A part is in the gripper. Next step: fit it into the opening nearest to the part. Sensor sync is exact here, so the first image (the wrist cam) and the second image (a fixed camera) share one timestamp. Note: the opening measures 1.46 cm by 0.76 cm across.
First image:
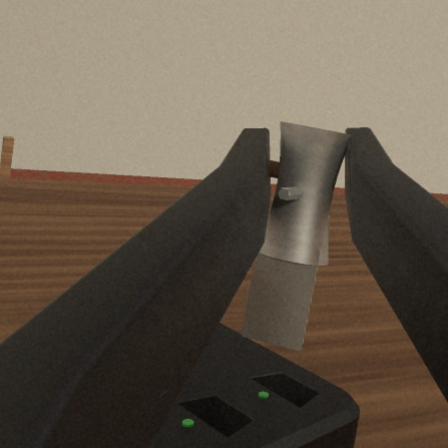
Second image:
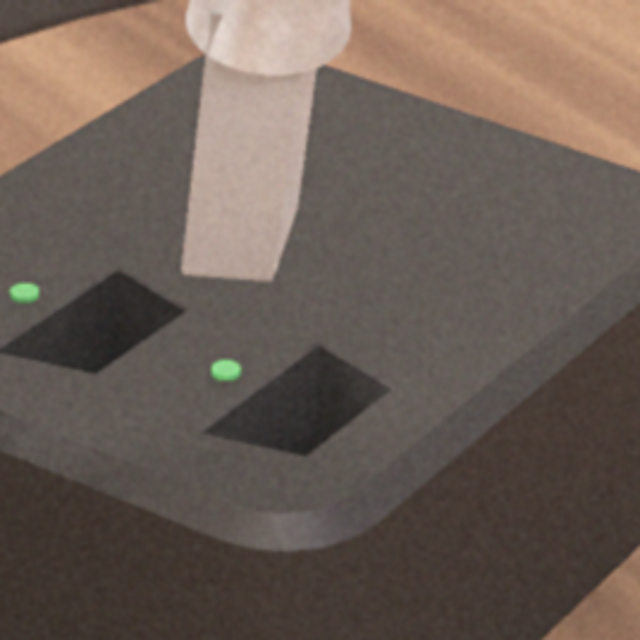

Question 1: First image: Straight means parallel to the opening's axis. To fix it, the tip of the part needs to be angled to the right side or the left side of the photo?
It needs to be angled to the right side.
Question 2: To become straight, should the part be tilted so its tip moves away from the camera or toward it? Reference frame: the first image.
It should be tilted so its tip moves away from the camera.
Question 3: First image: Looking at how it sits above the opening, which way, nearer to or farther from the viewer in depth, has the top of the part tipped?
Away from the viewer
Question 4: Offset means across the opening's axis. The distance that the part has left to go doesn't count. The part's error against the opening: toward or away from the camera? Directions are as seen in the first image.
Toward
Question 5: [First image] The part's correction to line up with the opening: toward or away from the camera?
Away
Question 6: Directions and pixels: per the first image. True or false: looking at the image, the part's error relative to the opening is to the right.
False
